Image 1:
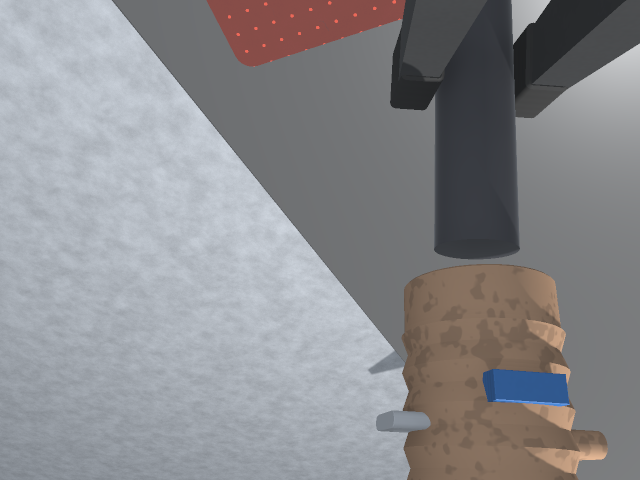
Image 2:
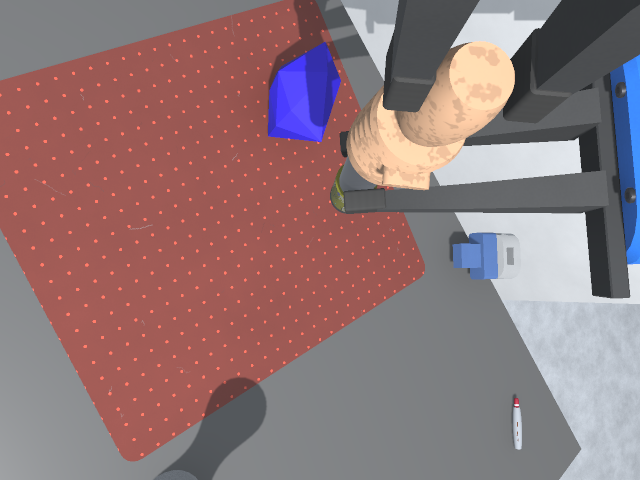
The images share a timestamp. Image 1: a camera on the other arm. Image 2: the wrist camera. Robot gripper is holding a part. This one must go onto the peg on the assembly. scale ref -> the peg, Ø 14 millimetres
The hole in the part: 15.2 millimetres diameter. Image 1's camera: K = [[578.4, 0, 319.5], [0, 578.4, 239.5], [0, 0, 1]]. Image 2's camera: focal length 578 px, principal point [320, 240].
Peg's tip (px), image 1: [476, 249]
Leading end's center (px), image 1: [477, 288]
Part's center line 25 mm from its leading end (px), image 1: [488, 453]
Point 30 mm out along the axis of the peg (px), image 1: [478, 435]
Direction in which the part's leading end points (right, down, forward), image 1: [0.04, -0.92, 0.38]
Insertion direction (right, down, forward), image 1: [0.06, -0.96, 0.26]
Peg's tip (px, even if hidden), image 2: [372, 154]
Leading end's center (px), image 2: [385, 146]
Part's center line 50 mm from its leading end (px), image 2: [450, 98]
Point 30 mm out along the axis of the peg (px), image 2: [386, 131]
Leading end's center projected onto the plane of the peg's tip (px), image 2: [382, 151]
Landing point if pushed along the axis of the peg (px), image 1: [476, 245]

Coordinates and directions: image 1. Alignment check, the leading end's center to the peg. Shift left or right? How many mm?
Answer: Left, 0.1 mm

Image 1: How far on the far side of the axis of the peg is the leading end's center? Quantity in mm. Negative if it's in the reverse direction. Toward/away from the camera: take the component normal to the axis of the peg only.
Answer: -3.1

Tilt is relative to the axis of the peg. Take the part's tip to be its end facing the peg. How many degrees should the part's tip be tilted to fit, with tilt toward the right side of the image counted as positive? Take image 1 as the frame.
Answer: 3°

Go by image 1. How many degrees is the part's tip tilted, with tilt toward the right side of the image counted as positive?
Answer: -3°

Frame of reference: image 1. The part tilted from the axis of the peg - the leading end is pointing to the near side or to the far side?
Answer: Far side

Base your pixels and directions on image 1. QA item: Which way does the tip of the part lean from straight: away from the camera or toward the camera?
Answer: The tip leans 7° away from the camera.
